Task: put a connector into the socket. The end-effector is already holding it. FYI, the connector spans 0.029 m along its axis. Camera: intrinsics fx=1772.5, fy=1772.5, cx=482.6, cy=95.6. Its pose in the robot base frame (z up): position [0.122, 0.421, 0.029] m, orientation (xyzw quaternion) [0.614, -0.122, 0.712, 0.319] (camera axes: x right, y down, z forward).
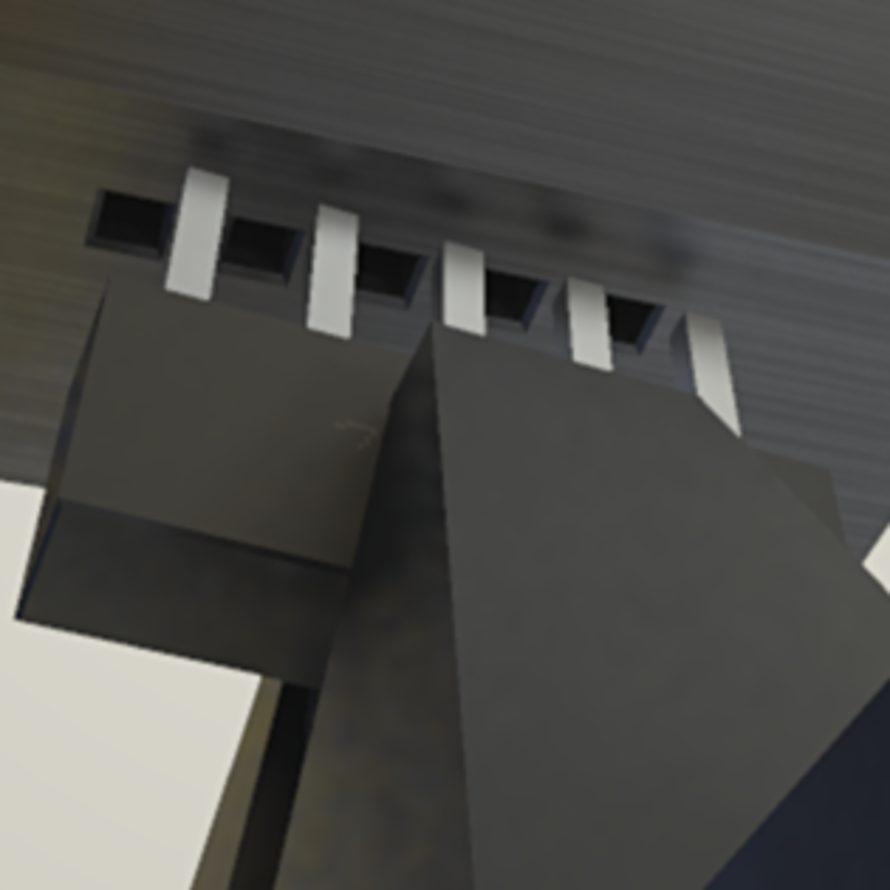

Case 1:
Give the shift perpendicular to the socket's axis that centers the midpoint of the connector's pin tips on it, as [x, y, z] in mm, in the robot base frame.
[0.0, -4.9, -3.4]
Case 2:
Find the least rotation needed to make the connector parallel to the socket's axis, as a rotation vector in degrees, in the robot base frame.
[0, 2, 1]
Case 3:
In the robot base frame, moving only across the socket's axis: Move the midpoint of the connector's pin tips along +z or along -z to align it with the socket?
-z
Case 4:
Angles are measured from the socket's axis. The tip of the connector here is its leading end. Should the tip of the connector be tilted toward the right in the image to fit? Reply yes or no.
no
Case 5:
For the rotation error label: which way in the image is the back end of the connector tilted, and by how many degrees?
Left, 2°
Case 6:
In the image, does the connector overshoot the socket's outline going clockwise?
Yes.
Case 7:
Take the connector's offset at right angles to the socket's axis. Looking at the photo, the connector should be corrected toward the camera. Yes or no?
No
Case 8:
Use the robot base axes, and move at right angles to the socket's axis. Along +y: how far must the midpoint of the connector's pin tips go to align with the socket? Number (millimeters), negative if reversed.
-5
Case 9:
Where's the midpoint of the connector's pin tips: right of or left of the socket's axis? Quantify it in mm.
5 mm right
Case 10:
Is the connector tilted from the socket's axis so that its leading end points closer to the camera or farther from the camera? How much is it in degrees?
1° farther
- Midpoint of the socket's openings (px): [381, 276]
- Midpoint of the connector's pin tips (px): [457, 260]
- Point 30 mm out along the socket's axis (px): [380, 688]
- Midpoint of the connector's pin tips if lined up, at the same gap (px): [381, 306]
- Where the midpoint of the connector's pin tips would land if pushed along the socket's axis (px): [455, 230]
